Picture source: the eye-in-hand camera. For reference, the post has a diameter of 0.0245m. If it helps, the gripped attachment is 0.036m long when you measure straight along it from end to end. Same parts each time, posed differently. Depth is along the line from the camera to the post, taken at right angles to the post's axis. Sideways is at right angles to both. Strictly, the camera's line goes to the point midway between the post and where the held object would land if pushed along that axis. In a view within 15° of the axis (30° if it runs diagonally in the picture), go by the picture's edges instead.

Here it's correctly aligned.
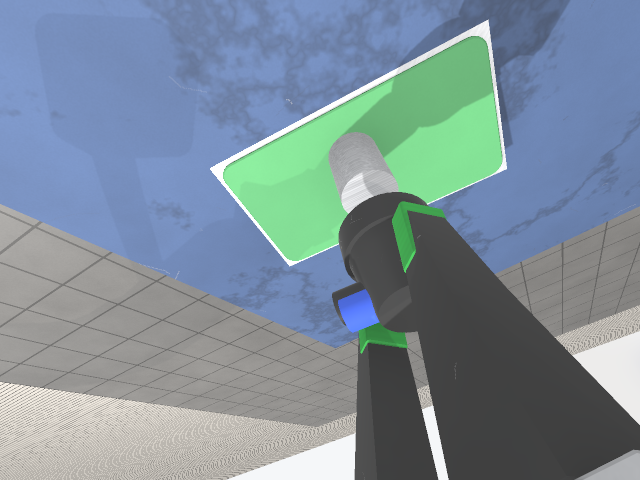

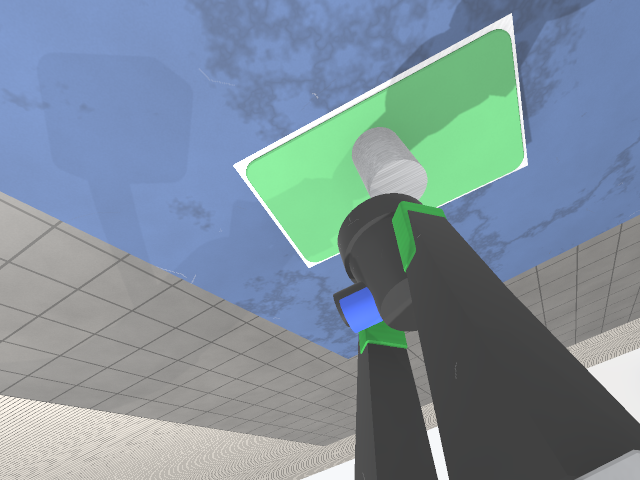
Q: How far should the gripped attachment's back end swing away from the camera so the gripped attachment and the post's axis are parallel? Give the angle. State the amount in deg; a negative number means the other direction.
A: +2
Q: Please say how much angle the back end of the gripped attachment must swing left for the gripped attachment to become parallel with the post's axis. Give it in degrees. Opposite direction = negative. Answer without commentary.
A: +2
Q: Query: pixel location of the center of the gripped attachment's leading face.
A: [384, 235]
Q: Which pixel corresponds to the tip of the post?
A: [398, 186]
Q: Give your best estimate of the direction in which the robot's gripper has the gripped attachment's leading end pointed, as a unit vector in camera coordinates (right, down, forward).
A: [-0.16, -0.57, 0.81]

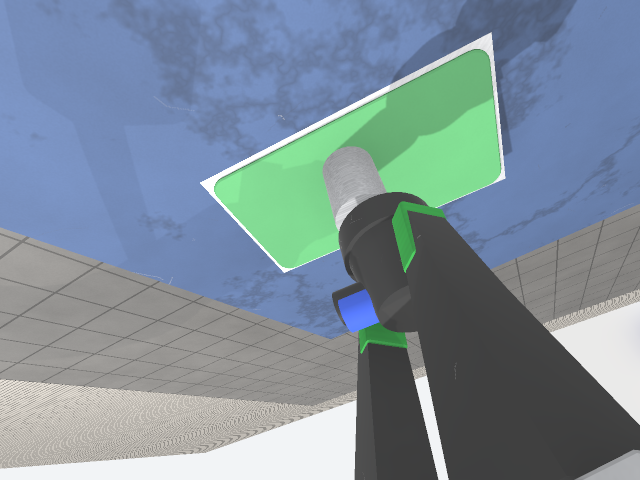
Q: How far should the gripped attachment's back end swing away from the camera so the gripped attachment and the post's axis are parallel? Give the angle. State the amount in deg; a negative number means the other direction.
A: +4
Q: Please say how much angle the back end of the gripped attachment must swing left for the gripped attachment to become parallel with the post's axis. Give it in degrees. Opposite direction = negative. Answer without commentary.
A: +1
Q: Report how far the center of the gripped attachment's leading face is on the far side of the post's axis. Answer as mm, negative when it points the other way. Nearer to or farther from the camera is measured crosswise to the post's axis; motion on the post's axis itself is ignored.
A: -4.2
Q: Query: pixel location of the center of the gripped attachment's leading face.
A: [385, 231]
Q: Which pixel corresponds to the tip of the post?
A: [364, 217]
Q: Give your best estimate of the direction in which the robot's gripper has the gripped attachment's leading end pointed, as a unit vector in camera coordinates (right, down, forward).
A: [-0.14, -0.65, 0.74]

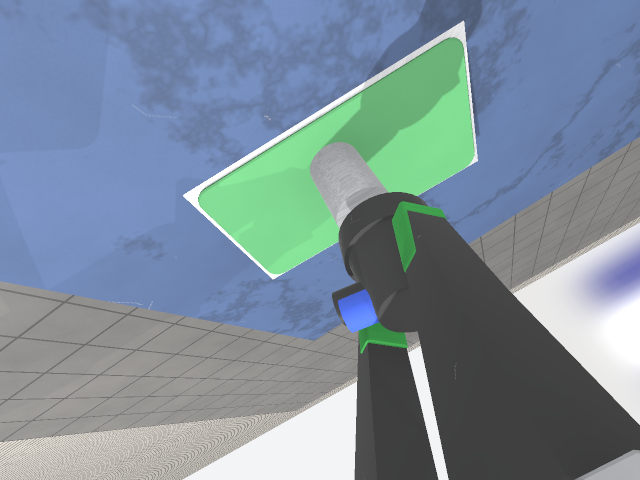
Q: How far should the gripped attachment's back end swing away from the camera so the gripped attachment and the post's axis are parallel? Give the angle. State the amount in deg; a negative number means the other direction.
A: +9
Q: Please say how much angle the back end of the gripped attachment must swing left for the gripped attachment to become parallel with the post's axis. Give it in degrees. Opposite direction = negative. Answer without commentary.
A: -7
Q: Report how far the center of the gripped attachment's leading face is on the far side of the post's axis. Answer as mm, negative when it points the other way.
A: -2.7
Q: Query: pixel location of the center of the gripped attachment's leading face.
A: [385, 231]
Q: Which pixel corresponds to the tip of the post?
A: [364, 211]
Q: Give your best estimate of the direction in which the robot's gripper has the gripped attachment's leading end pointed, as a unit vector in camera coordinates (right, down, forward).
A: [-0.14, -0.65, 0.74]

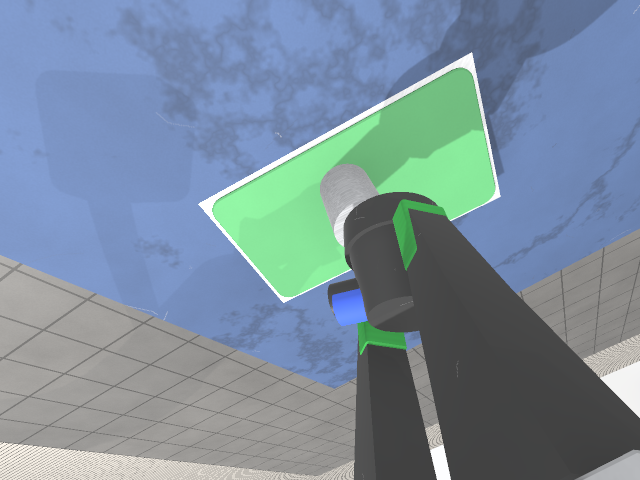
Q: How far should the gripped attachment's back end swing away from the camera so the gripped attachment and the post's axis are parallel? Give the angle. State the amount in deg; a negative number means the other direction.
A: -10
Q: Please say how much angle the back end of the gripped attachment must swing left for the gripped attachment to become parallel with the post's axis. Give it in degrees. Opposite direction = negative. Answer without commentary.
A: -15
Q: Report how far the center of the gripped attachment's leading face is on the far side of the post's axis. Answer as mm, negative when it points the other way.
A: -4.3
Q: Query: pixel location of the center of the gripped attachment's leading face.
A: [392, 226]
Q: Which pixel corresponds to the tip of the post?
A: [363, 226]
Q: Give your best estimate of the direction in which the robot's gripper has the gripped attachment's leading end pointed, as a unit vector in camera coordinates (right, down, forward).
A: [-0.01, -0.78, 0.62]
